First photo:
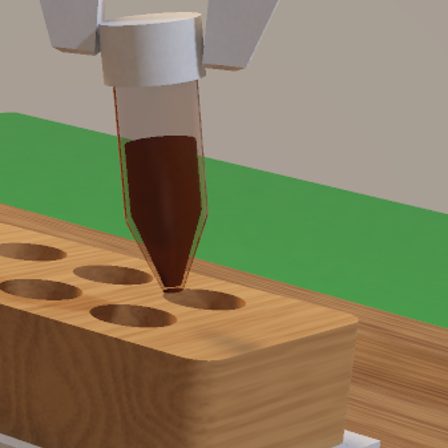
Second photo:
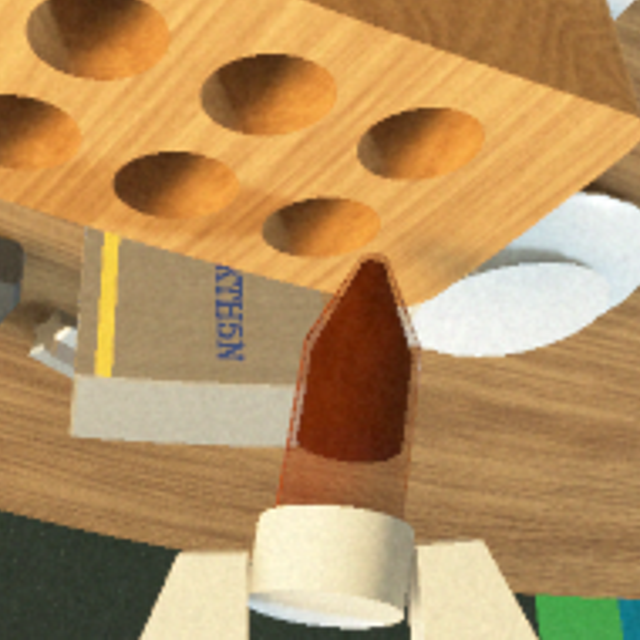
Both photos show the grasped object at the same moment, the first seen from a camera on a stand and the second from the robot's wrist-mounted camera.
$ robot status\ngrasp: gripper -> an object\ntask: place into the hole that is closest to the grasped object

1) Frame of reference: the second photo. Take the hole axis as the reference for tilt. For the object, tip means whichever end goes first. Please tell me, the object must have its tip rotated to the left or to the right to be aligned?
To the left.
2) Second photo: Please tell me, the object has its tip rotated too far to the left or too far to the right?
Too far to the right.
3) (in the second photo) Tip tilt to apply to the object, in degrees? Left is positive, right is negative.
+10°
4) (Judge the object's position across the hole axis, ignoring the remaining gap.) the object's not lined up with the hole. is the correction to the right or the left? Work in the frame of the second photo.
to the left
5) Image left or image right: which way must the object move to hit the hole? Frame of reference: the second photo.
Image left
